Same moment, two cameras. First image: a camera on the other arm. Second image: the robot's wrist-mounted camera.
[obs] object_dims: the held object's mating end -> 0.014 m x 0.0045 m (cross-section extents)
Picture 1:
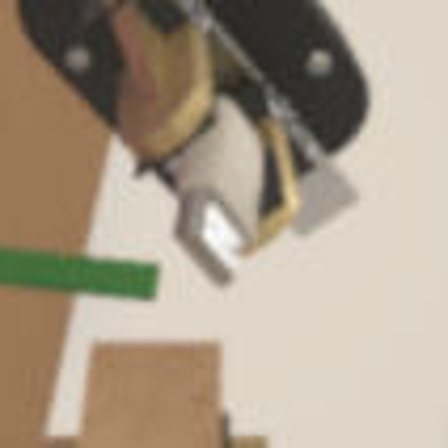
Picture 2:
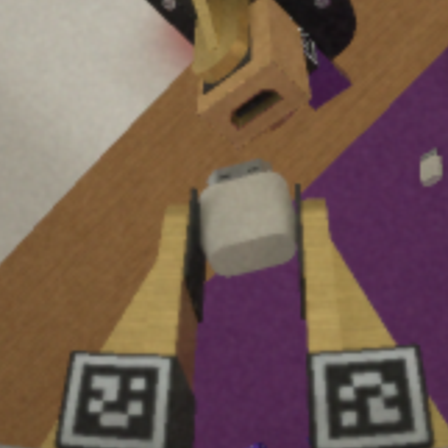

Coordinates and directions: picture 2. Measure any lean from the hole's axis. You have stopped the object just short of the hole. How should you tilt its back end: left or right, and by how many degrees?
Left, 4°
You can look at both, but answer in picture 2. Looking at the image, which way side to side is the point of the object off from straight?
Left
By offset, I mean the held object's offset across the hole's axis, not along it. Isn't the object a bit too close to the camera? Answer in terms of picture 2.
Yes
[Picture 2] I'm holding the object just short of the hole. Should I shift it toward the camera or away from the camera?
I should shift it away from the camera.
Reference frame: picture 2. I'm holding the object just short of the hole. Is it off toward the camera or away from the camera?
It's off toward the camera.
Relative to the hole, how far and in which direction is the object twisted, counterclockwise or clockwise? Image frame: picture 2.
It's twisted 27° clockwise.
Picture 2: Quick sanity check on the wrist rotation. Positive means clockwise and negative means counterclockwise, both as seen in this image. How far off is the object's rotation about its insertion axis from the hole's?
27°
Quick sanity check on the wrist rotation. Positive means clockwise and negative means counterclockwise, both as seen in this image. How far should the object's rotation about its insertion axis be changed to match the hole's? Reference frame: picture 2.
-27°
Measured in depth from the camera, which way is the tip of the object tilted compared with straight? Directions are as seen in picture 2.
Away from the camera
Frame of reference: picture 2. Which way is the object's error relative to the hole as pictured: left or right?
Left
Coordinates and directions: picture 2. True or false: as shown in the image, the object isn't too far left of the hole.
False
